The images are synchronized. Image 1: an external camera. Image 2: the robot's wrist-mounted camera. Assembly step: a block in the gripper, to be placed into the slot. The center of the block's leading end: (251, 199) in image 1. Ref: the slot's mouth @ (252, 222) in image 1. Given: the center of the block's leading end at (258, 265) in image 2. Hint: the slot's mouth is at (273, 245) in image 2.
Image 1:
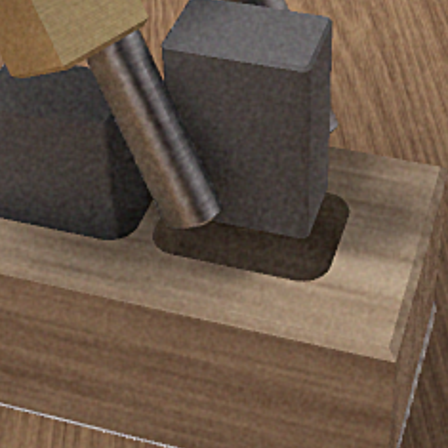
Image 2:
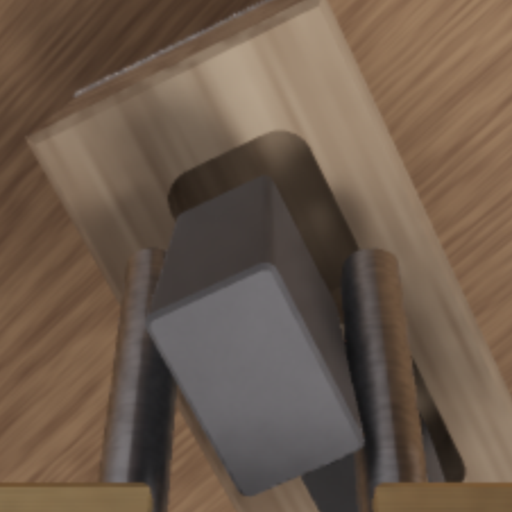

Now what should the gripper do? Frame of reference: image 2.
It's lined up and straight, so guide it straight in.
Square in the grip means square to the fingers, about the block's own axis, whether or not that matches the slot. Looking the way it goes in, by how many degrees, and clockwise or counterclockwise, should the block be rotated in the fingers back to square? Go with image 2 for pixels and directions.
It should be rotated 26° clockwise back to square.
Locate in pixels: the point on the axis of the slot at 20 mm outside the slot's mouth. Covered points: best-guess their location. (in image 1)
(250, 140)
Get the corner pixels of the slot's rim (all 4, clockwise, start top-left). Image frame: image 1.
(188, 165), (355, 197), (323, 286), (143, 248)
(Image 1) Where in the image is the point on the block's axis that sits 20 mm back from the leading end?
(249, 116)
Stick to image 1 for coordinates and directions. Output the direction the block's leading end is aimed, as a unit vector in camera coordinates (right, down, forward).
[0.01, 0.79, 0.61]
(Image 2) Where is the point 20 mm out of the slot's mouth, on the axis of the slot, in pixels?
(274, 294)
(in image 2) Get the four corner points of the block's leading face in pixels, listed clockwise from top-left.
(179, 217), (266, 176), (335, 311), (250, 349)
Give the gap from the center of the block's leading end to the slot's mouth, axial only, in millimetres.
2.9
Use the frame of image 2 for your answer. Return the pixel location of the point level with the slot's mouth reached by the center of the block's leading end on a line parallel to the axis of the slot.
(258, 259)
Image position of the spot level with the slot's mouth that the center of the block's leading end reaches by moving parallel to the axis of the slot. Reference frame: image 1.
(251, 210)
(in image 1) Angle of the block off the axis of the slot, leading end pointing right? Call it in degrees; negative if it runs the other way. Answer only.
0
